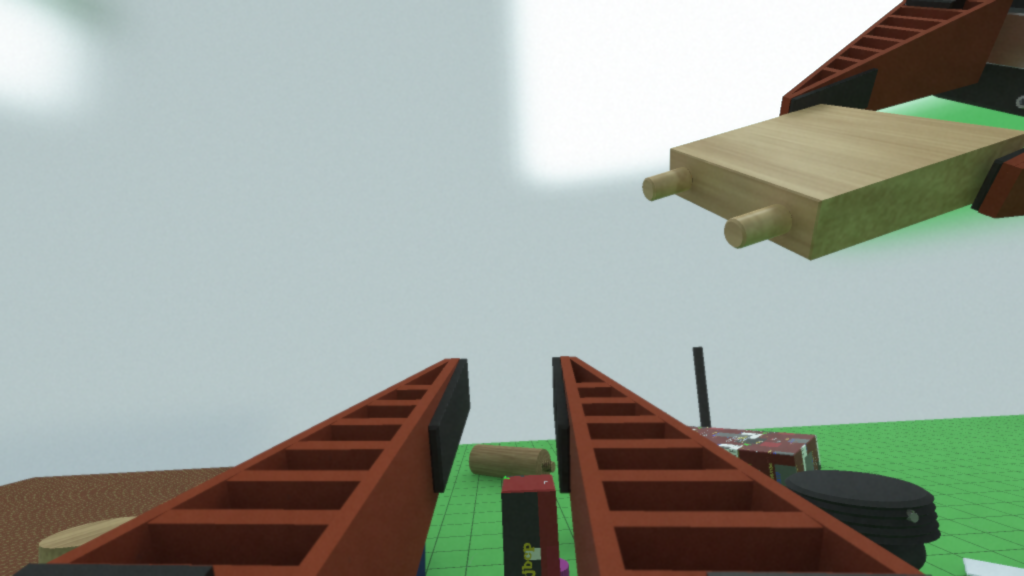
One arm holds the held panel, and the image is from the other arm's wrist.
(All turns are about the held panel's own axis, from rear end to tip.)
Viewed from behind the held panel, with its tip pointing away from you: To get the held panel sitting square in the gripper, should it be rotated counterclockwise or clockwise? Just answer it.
Counterclockwise

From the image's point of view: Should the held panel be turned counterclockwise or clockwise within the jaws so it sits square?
Clockwise

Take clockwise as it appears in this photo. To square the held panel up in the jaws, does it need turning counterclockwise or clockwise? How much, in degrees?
Clockwise, 7.3°
